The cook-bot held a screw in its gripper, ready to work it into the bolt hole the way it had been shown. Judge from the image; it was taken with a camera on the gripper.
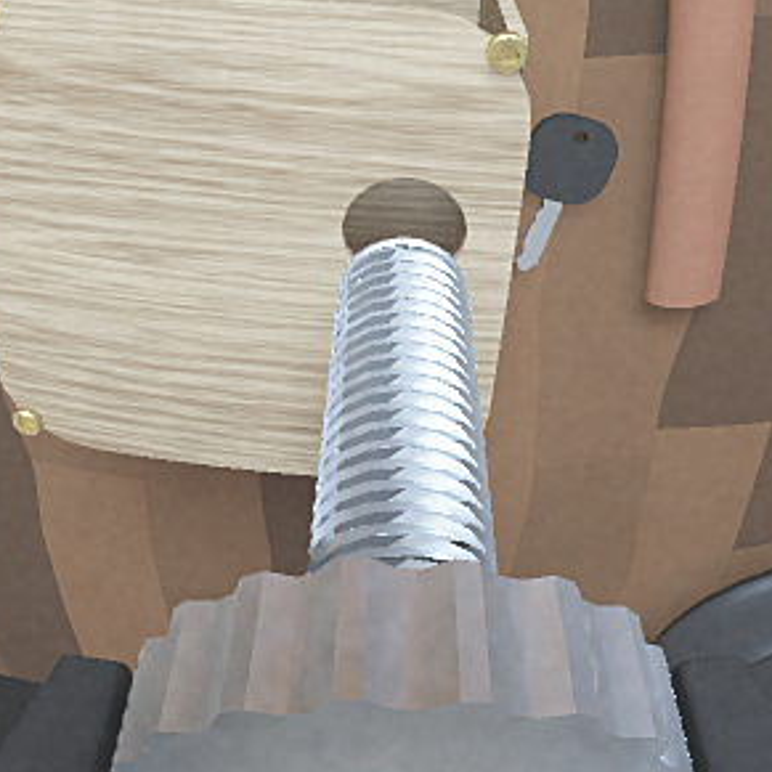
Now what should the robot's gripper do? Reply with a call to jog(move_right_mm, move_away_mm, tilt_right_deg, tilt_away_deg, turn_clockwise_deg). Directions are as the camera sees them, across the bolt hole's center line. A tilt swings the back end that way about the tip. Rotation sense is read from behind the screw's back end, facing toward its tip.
jog(0.3, 0.6, 0, 0, 0)
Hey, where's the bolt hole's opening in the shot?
[404, 232]
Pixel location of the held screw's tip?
[402, 288]
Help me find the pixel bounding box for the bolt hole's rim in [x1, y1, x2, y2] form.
[342, 177, 466, 283]
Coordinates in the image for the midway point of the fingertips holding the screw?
[401, 705]
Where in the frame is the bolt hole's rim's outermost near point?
[404, 177]
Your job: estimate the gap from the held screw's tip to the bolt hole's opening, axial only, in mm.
18.4
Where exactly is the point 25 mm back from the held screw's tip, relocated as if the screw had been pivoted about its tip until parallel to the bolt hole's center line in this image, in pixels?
[402, 392]
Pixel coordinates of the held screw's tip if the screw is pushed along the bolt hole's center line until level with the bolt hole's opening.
[402, 229]
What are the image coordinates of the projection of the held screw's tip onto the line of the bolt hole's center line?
[404, 291]
